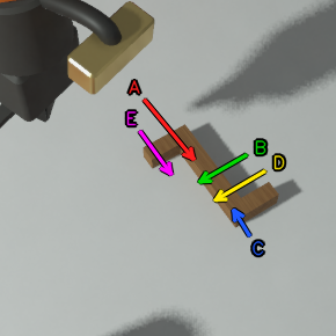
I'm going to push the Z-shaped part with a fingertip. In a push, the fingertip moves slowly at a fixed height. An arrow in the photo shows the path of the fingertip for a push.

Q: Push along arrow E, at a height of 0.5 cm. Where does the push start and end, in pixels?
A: From [140, 132] to [170, 173]

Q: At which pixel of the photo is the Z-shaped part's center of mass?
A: [209, 175]

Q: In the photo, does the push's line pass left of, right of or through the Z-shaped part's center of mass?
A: Left of it

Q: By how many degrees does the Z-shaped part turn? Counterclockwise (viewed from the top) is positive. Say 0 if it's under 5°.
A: 16
